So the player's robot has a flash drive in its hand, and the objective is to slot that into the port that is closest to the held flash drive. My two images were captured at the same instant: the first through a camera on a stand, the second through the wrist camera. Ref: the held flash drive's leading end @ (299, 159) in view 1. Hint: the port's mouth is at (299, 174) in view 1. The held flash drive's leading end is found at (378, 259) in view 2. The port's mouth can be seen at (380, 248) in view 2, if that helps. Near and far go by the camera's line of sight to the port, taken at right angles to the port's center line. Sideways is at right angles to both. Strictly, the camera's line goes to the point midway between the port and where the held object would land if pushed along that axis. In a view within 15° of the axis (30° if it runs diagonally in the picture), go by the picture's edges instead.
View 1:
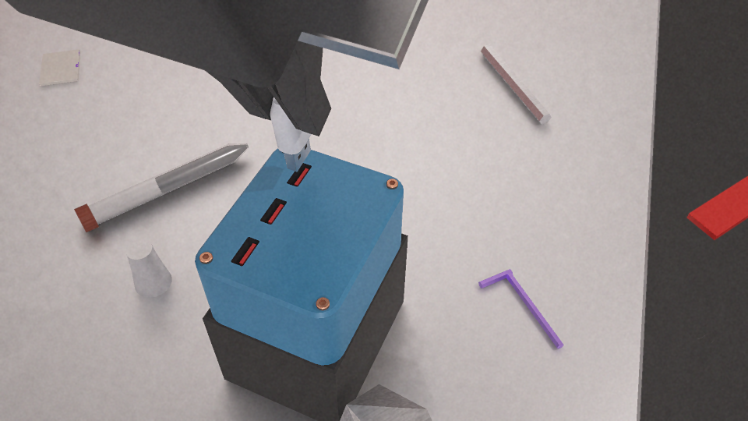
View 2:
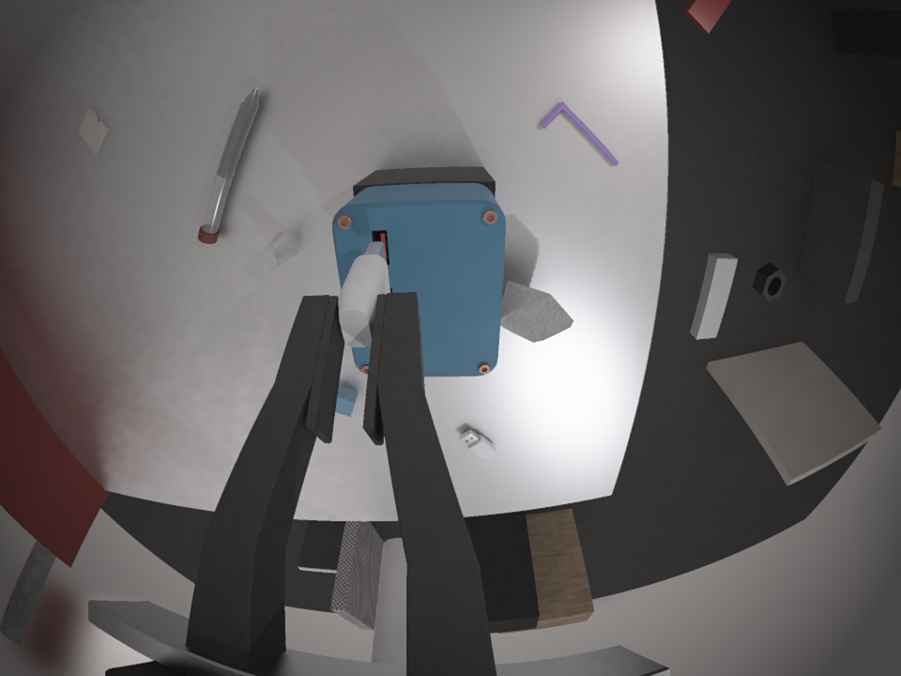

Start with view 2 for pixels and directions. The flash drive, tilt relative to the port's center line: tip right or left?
left

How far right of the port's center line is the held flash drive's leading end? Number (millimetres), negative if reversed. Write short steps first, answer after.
Tip at (378, 259), port at (380, 248)
Gap along the axis ≈ 9.4 mm
Pushed straight in, it lands at (383, 249)
Its miss has a component of 2.8 px right
Scale that way ≈ 2.96 px/mm
Offset = 2.8 / 2.96 = 0.9 mm
Final answer: 0.9

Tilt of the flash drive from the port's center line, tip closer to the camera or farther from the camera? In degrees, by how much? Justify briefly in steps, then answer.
If it were straight, the flash drive would be seen about 23° from end-on
It's seen about 28° from end-on
Its rear end leans 28 - 23 = 5° farther from the camera, so its tip points closer to the camera
Final answer: closer, 5 degrees
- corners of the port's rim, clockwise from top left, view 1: (301, 162), (312, 165), (297, 187), (286, 183)
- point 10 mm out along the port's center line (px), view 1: (297, 157)
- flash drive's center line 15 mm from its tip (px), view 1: (294, 134)
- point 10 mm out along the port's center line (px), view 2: (375, 259)
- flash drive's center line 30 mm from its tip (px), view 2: (360, 314)
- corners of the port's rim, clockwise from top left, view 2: (371, 230), (386, 230), (389, 265), (375, 266)
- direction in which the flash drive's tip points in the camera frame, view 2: [-0.01, -0.63, 0.78]
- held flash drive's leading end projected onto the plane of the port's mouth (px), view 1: (301, 175)
